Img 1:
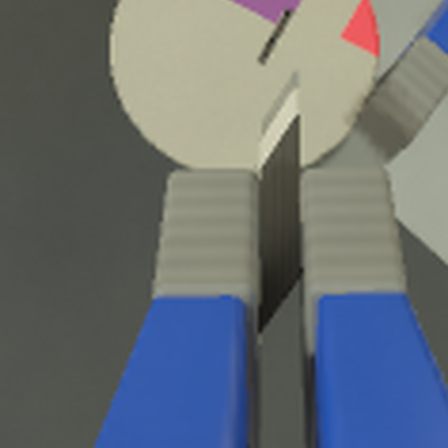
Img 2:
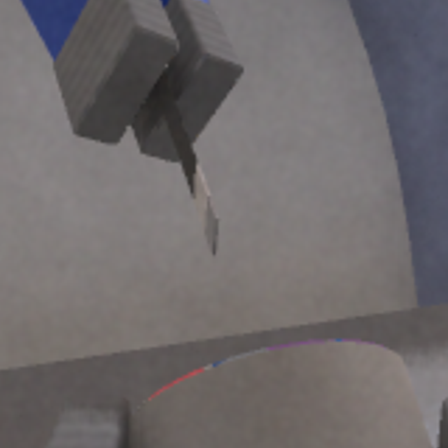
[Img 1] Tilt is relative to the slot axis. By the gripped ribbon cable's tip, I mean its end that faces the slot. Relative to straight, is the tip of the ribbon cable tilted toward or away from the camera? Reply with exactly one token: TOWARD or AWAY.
TOWARD
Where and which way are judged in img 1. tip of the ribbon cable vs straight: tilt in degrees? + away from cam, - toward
-8°
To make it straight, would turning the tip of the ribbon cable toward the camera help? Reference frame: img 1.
No
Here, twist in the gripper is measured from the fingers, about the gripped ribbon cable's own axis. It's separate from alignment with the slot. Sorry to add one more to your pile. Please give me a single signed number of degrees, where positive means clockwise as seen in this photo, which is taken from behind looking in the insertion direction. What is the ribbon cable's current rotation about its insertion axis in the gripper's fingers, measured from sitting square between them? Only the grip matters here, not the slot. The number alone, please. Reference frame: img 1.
30
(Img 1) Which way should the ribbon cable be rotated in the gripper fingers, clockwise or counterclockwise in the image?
Counterclockwise
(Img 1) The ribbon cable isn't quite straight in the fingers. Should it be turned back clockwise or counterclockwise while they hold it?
It should be turned back counterclockwise, 30 degrees.
